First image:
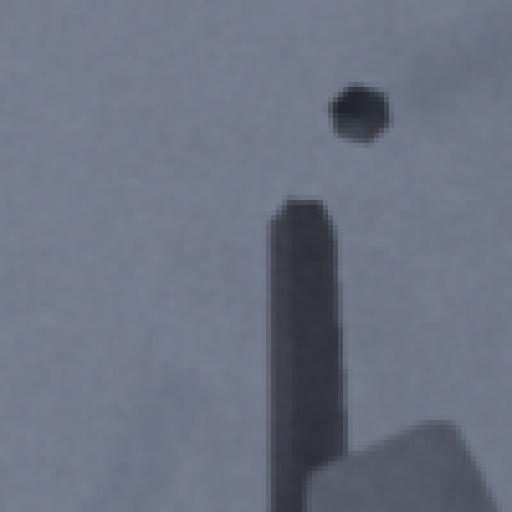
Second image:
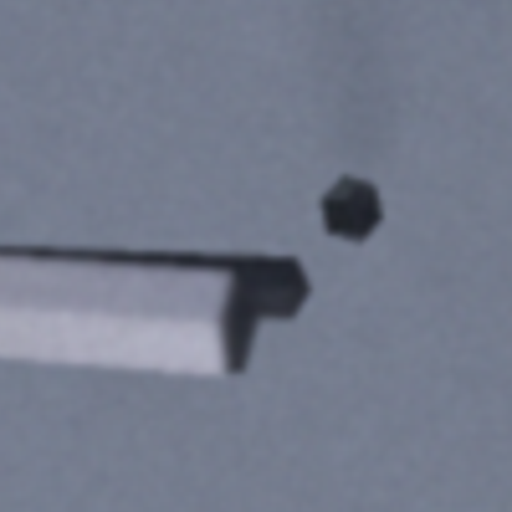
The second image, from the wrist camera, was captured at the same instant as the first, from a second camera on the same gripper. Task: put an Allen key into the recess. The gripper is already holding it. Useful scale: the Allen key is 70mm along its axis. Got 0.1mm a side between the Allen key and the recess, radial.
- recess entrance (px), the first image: [360, 114]
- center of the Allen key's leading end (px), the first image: [302, 225]
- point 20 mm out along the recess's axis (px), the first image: [359, 215]
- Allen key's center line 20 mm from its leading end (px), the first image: [305, 340]
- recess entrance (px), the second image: [351, 209]
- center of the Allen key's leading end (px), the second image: [280, 287]
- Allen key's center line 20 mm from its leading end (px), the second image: [147, 286]
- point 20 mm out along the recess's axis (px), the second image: [233, 210]
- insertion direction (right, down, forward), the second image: [0.36, 0.06, 0.93]
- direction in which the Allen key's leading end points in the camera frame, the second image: [0.35, 0.09, 0.93]
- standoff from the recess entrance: 14.3 mm
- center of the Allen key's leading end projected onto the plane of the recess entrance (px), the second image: [361, 281]
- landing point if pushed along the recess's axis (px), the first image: [306, 153]
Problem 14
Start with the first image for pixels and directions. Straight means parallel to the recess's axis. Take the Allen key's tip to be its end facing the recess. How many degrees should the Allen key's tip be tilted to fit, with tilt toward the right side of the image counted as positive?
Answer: 2°
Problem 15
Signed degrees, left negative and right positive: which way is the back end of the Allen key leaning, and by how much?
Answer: +2°
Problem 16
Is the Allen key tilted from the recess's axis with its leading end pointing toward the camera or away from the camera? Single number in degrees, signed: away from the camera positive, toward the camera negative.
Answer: +1
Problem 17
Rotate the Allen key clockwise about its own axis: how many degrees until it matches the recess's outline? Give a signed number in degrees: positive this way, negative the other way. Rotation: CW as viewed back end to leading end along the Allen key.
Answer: +13
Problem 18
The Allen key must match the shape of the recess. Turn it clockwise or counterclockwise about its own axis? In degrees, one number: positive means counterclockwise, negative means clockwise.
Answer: -13
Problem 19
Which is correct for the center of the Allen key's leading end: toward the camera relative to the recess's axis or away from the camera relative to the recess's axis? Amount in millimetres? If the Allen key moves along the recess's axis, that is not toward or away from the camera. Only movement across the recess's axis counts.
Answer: away, 2.8 mm
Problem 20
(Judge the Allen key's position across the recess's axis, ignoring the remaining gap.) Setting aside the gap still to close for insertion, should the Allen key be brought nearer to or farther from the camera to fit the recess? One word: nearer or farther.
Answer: nearer
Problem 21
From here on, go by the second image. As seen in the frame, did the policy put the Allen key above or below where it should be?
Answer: Below
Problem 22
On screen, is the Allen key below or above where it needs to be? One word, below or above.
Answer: below
